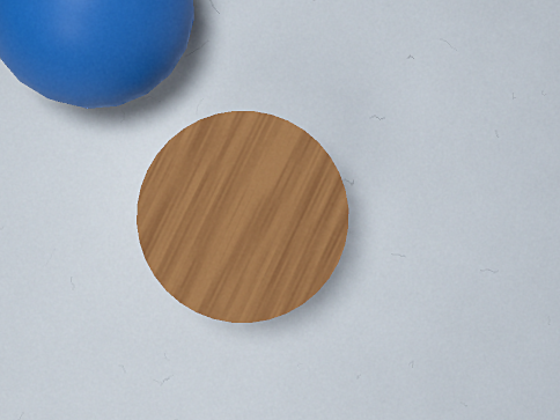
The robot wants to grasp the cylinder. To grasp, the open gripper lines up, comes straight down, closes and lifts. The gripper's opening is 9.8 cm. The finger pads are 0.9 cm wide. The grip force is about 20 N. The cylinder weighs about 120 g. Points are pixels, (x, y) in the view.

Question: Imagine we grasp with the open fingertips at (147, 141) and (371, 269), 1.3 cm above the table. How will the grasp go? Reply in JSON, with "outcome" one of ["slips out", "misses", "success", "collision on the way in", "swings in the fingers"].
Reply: {"outcome": "success"}
